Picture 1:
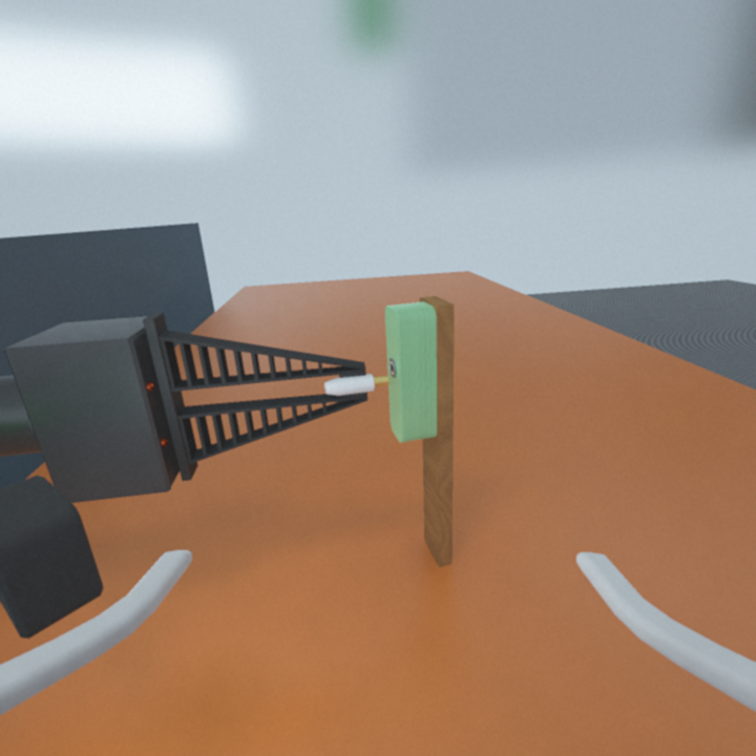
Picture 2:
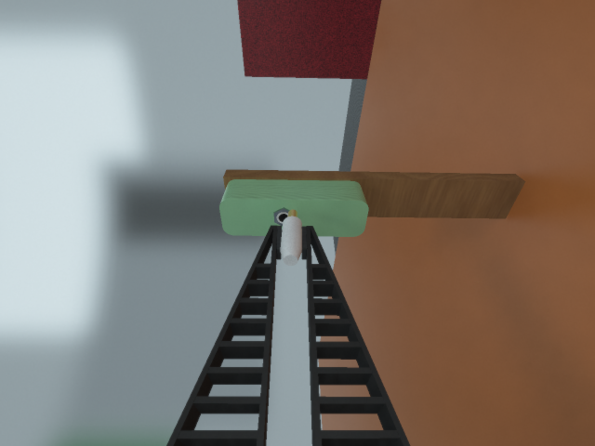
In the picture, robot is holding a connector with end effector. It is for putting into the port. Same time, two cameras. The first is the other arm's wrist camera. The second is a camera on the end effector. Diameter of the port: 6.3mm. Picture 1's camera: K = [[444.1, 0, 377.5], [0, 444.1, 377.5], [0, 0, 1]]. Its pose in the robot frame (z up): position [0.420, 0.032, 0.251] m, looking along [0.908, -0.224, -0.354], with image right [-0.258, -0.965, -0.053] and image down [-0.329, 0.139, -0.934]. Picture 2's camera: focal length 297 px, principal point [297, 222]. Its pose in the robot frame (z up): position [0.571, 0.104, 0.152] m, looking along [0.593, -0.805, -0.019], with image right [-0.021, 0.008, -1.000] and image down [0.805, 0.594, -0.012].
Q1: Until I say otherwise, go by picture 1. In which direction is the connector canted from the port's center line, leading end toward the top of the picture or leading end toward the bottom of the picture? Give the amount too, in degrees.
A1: 1 deg down
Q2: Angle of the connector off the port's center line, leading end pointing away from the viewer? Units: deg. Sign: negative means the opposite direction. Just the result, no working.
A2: 1
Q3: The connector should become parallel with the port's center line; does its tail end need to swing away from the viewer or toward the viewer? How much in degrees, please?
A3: 1 deg away
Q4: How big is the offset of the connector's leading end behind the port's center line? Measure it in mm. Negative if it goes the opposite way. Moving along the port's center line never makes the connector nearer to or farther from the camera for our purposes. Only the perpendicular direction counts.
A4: -4
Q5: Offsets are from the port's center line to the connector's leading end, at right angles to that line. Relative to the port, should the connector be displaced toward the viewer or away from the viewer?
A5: Away from the viewer
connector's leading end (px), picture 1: [389, 380]
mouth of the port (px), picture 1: [391, 367]
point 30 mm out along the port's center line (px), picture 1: [345, 374]
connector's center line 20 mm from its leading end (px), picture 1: [357, 384]
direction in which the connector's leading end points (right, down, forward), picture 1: [0.97, -0.12, 0.23]
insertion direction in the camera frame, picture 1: [0.96, -0.14, 0.22]
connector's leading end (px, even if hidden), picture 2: [292, 212]
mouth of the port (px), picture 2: [283, 217]
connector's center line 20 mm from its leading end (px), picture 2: [291, 234]
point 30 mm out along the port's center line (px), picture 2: [282, 251]
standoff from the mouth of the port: 4 mm
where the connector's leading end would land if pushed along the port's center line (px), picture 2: [292, 208]
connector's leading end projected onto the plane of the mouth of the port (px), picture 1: [395, 379]
